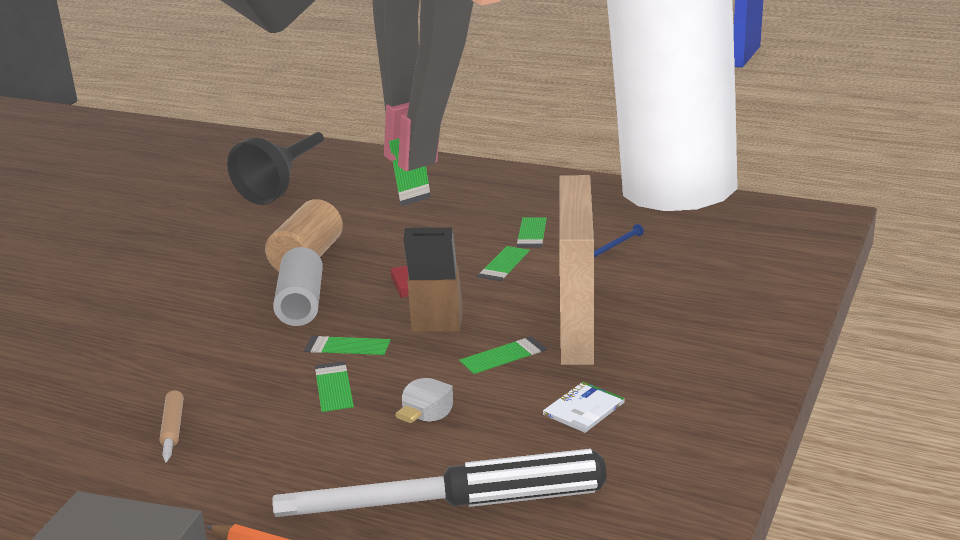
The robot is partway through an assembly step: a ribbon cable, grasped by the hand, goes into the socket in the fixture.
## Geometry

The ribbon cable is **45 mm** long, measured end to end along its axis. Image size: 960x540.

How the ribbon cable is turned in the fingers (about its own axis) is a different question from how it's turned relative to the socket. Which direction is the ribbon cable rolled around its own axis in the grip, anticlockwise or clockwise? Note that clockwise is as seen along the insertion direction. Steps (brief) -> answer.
Across its tip, its midline runs from (401, 205) to (430, 197)
Square in the fingers, that would run from (403, 209) to (428, 193)
So it's rolled about 21° clockwise
=> Clockwise
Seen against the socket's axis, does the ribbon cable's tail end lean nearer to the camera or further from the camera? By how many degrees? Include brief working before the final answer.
If it were straight, the ribbon cable would be seen about 49° from end-on
It's seen about 45° from end-on
Its tail end leans 49 - 45 = 4° nearer to the camera, so its tip points further from the camera
=> Nearer, 4°
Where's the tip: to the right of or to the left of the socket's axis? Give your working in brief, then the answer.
Tip at (415, 201), socket at (428, 234)
Gap along the axis ≈ 21.1 mm
Pushed straight in, it lands at (419, 231)
Its miss has a component of 7.8 px to the left
Scale that way ≈ 1.88 px/mm
Offset = 7.8 / 1.88 = 4.1 mm
=> Left
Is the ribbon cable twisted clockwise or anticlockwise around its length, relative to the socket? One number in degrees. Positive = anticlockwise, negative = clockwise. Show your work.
Across its tip, its midline runs from (401, 205) to (430, 197)
Matched to the socket, that would run from (400, 201) to (431, 201)
So it's rolled about 21° anticlockwise
=> 21
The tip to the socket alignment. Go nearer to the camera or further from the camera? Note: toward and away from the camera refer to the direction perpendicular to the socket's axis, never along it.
Nearer
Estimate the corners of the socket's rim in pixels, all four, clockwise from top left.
(412, 233), (444, 232), (444, 235), (411, 235)
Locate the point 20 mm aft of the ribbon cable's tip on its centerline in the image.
(411, 173)
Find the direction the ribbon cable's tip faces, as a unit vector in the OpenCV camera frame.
[0.08, 0.66, 0.75]
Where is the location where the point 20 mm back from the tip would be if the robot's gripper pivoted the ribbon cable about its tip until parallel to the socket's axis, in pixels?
(411, 172)
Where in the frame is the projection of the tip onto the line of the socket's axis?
(424, 204)
